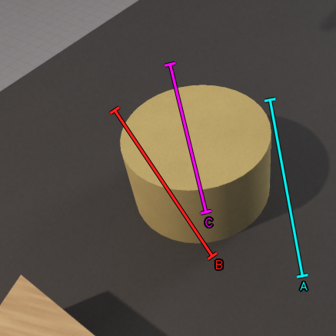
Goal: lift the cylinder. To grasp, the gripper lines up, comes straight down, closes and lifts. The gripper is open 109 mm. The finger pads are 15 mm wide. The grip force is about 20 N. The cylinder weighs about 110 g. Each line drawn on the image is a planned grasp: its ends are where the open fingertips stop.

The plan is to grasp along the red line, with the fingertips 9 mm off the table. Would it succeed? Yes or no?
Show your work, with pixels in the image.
Open fingertips: (114, 110) and (212, 256)
Way in: clear.
The fingers overlap it by 29 mm from their tips.
Width at the pads: 61 mm
Once gripped, the pads press on it about 10° from head-on.
Weight: about 110 g
Center of mass: (200, 160), 18 mm horizontally from the middle of where it's gripped
The pads can hold that.
Answer: Yes
